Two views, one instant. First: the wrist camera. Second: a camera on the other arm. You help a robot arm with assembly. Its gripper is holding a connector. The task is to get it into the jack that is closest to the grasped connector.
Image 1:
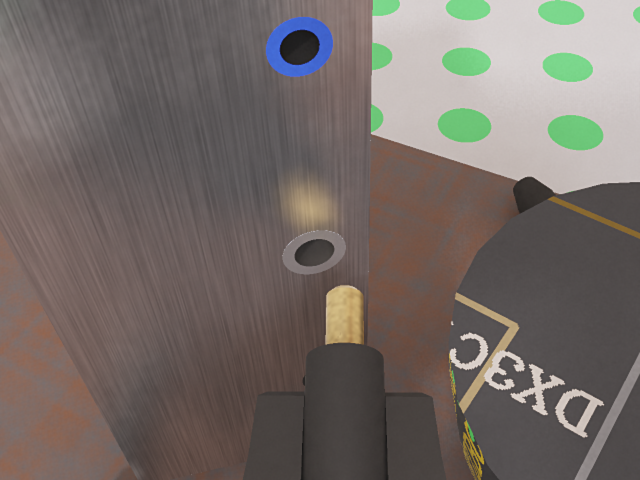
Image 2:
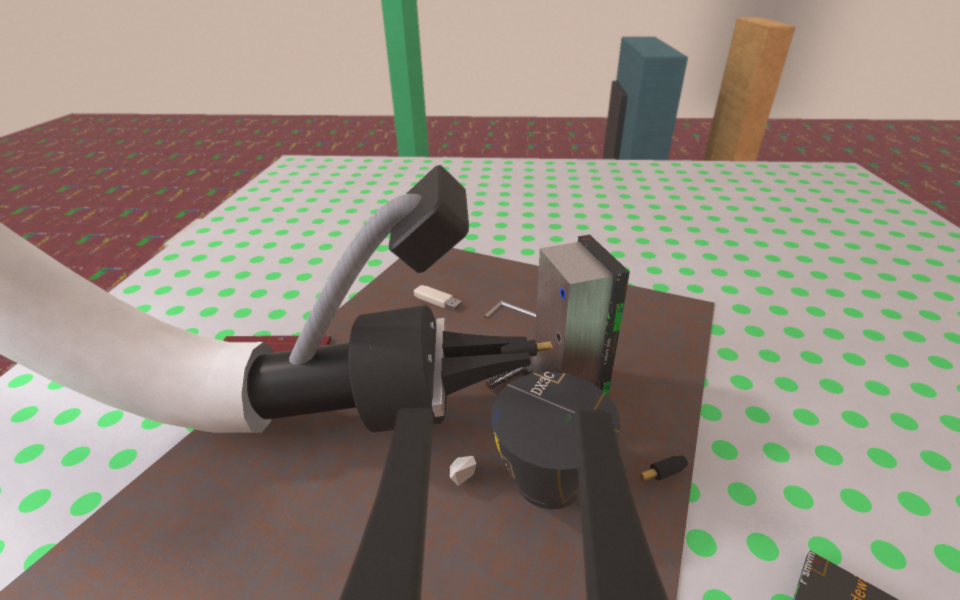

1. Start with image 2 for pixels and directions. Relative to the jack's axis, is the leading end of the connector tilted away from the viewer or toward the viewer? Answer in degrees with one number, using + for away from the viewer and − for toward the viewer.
-16
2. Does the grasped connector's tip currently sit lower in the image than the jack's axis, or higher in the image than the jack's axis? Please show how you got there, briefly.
Leading end at (551, 345), jack at (558, 337)
Gap along the axis ≈ 6.3 mm
Pushed straight in, it lands at (560, 343)
Its miss has a component of 6.1 px toward the bottom of the picture
Scale that way ≈ 1.46 px/mm
Offset = 6.1 / 1.46 = 4.2 mm
So: Lower
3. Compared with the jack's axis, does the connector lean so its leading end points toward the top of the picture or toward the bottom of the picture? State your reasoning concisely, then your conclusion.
Leading end at (551, 345)
30 mm back along its center line: (508, 351)
If it were straight, that would be at (510, 354)
The difference has a component of 3.3 px toward the top of the picture
At about 1.48 px/mm, that's 3.3 / 1.48 = 2.2 mm
Its tail end leans asin(2.2 / 30) = 4° that way, so its leading end points toward the bottom of the picture
So: Down
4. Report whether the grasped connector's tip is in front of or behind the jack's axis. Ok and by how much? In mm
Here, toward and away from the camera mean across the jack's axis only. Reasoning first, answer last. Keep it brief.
Image 2: leading end at (551, 345), jack at (558, 337)
Image 1: leading end at (344, 291), jack at (314, 252)
Let g be the gap along the axis, d the offset away from image 2's camera, and s the offset downward in image 2
s ≈ 4.2 mm
In image 2 it looks 5.7 mm out along the axis: 0.93 g + 0.36 d = 5.7
In image 1 it looks 2.7 mm across the axis (right is positive): -0.83 d + 0.56 s = 2.7
Solving: g = 6.3 mm, d = -0.4 mm
So: 0.4 mm in front
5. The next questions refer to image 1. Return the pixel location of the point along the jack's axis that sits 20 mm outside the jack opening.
(347, 363)
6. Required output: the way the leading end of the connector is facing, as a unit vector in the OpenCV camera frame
[0.02, -0.83, 0.56]
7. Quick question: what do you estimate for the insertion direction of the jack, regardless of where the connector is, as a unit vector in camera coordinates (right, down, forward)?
[-0.23, -0.72, 0.65]
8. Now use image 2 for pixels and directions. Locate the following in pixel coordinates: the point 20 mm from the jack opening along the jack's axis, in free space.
(531, 343)
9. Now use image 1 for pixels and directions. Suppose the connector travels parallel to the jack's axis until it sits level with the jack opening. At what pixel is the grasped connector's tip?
(334, 260)
